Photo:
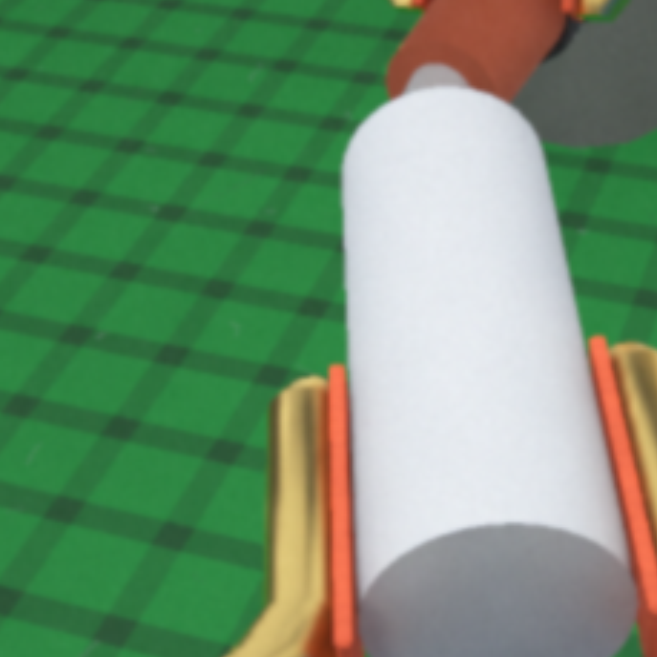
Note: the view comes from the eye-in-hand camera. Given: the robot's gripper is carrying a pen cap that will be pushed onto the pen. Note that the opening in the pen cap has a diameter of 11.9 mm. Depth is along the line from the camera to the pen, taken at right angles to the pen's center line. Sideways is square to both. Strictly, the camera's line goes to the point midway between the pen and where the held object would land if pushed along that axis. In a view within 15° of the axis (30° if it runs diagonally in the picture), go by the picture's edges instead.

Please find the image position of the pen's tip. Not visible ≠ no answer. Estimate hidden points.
(391, 162)
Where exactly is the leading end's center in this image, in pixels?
(443, 173)
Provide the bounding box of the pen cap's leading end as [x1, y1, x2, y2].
[342, 85, 543, 253]
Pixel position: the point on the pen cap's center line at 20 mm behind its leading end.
(464, 346)
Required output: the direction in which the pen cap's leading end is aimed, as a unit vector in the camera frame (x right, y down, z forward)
[-0.06, -0.65, 0.75]
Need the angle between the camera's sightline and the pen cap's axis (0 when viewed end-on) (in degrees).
35
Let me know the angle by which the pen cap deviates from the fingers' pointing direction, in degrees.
0
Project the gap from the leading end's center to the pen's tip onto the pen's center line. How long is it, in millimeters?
3.4 mm
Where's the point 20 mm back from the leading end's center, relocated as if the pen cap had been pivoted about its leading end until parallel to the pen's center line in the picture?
(329, 339)
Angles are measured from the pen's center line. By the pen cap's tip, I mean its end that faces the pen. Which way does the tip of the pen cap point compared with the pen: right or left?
Left
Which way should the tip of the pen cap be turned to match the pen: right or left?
Right
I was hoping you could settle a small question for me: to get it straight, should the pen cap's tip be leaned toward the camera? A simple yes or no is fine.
Yes
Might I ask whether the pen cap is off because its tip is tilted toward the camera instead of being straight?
No
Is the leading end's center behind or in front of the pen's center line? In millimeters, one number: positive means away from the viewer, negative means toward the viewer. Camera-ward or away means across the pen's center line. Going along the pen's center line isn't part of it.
-5.3
